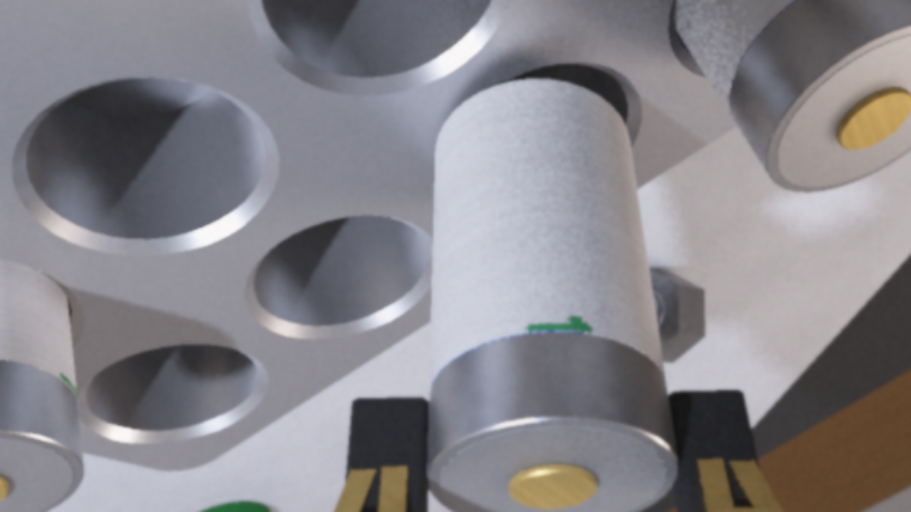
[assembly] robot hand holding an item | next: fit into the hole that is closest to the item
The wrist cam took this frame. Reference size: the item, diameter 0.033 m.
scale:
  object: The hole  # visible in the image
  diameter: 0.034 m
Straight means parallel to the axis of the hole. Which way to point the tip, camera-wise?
Toward the camera.
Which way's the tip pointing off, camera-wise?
Away from the camera.
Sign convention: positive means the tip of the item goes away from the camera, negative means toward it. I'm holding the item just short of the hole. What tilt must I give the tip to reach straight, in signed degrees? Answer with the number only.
-9
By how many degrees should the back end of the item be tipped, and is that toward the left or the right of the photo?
15°, toward the right.
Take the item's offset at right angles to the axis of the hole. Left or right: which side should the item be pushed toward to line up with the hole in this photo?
right
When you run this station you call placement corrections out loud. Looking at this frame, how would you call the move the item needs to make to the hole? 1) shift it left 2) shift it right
2
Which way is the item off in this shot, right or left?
It's off to the left.
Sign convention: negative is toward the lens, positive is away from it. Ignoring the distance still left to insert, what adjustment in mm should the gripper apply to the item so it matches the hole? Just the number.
5.3
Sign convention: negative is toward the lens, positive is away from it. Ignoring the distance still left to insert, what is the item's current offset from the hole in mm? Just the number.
-5.3
